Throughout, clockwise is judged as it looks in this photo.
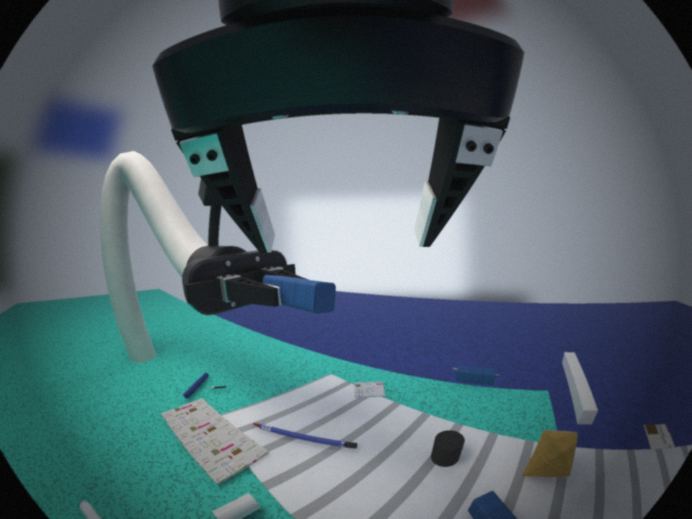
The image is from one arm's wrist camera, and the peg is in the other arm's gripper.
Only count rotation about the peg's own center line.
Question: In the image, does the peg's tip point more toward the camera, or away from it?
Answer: toward

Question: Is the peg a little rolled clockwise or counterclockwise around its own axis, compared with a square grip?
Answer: clockwise
